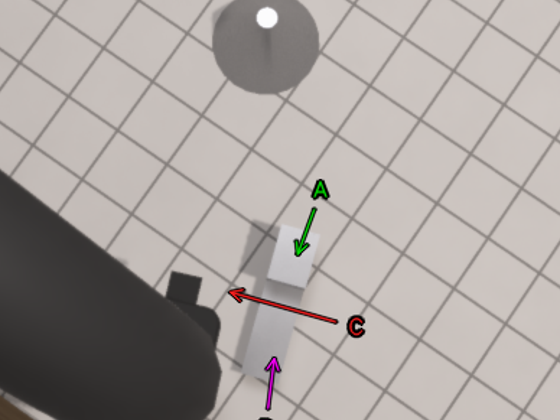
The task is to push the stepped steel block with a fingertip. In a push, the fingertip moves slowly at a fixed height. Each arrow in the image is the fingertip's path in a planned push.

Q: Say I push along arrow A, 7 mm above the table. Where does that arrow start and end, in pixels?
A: From [314, 209] to [297, 253]

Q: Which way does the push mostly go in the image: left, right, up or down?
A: down

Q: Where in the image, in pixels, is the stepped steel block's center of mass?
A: [284, 287]

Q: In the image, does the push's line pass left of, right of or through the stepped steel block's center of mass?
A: Through it

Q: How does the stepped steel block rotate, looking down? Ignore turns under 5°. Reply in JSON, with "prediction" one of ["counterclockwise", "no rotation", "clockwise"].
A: {"prediction": "no rotation"}
